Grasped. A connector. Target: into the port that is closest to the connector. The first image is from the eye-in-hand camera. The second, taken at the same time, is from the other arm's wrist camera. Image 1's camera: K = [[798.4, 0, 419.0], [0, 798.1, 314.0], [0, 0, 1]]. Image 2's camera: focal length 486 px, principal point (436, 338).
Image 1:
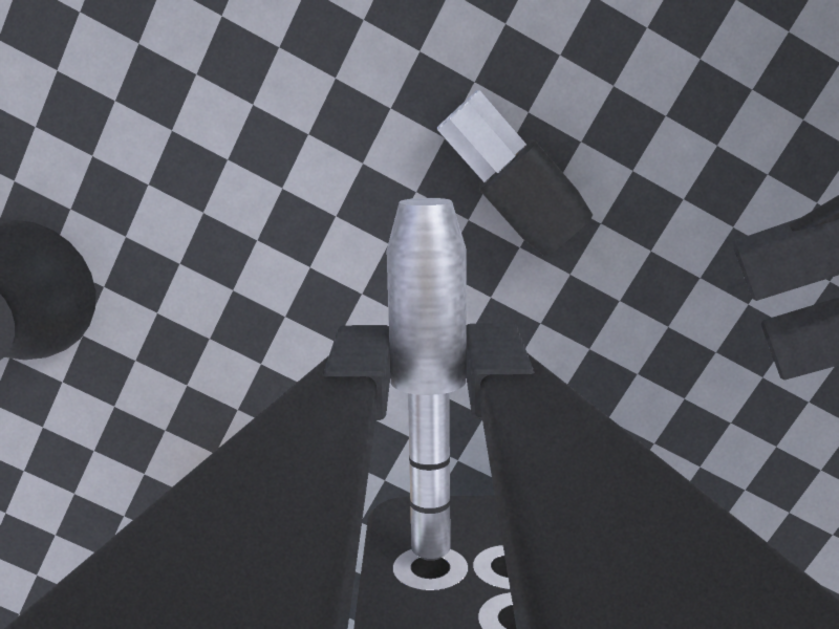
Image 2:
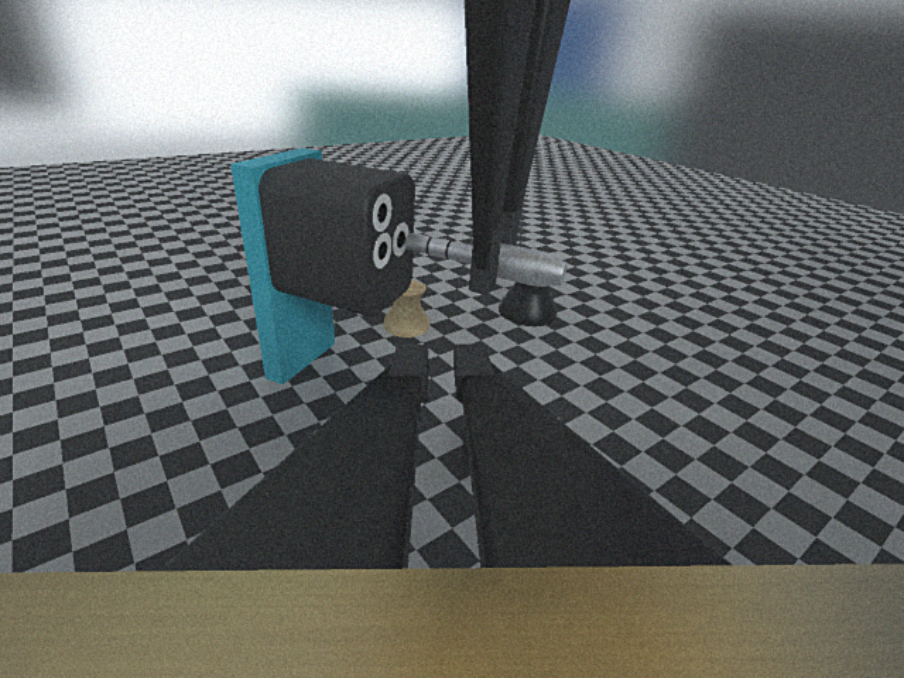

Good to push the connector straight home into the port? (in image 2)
Yes. It's lined up and straight, so guide it straight in.
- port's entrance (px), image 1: (430, 567)
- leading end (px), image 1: (430, 552)
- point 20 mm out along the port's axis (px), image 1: (428, 456)
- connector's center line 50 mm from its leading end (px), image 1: (426, 252)
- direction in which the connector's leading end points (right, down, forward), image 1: [0.02, 0.96, 0.28]
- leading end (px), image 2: (407, 241)
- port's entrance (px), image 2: (400, 239)
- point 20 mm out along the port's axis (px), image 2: (450, 250)
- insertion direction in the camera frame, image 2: [-0.91, -0.26, 0.34]
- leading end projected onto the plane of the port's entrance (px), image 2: (400, 239)
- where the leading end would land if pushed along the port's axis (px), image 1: (431, 567)
